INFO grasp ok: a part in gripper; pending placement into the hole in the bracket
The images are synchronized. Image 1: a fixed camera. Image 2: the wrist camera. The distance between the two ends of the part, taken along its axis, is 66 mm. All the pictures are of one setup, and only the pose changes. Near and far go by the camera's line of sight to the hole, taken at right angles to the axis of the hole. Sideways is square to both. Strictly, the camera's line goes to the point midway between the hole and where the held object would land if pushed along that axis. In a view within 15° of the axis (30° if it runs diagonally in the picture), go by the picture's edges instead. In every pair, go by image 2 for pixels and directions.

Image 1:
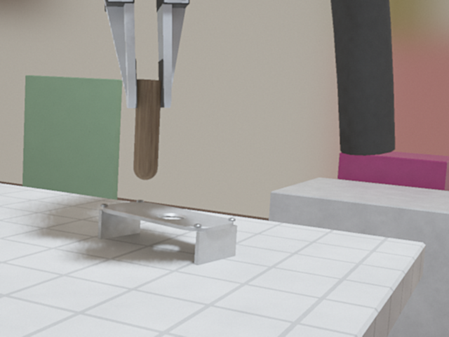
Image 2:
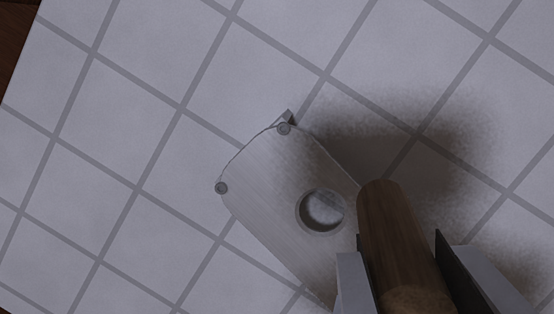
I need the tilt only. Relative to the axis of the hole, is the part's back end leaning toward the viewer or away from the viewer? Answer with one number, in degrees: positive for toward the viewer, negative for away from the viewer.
-1
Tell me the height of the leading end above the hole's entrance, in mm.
27.0 mm

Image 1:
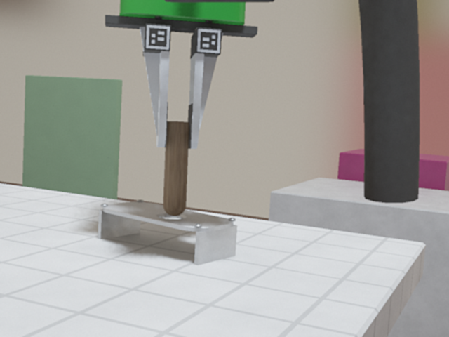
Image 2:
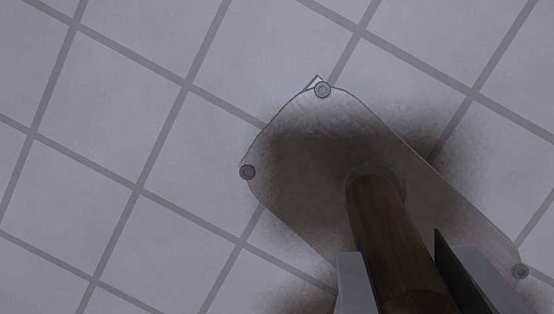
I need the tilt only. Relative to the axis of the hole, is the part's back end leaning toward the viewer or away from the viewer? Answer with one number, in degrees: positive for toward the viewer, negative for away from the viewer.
-5
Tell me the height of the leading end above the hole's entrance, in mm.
0.3 mm

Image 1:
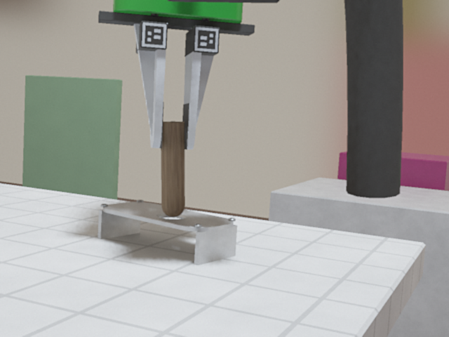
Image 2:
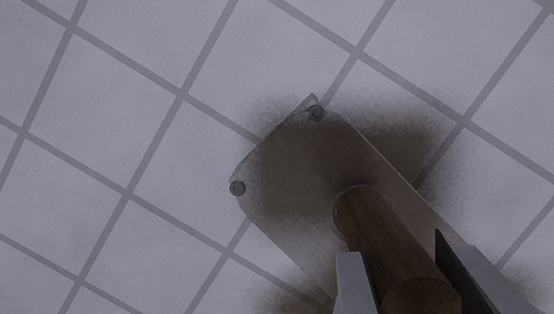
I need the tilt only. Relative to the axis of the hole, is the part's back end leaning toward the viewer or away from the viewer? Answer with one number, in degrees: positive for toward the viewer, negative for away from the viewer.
1
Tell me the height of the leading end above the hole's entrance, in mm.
0.3 mm

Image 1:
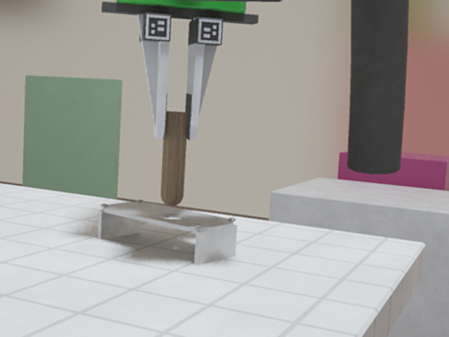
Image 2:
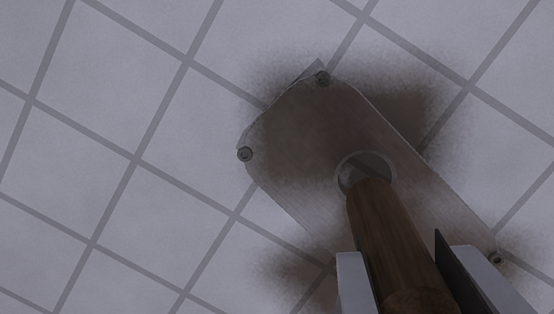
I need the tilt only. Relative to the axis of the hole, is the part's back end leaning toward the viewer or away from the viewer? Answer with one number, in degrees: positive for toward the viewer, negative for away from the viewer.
2
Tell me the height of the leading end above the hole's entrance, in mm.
7.0 mm
